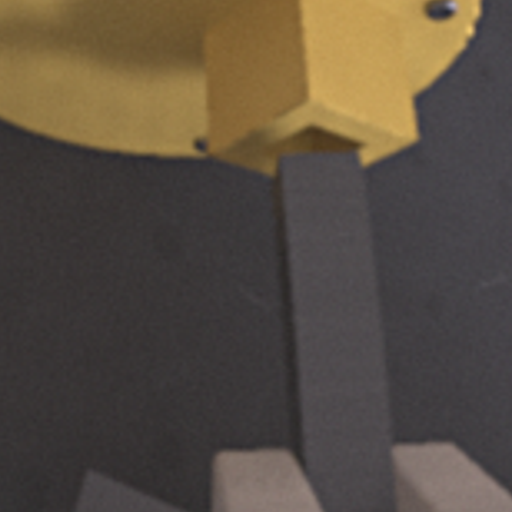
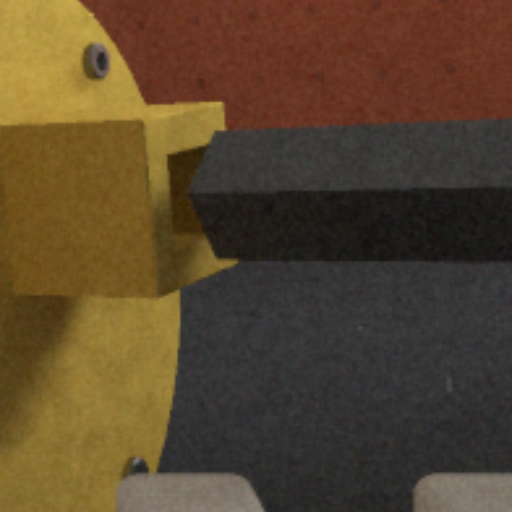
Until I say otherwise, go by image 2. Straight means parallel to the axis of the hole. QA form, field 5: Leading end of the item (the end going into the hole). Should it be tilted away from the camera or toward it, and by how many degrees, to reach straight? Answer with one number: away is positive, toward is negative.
2°
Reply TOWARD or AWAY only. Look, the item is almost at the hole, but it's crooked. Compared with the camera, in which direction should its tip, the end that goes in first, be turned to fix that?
AWAY
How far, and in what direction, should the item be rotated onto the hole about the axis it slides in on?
35 degrees clockwise
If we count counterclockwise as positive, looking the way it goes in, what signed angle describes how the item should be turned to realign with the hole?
-35°
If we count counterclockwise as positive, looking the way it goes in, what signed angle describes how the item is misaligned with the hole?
35°
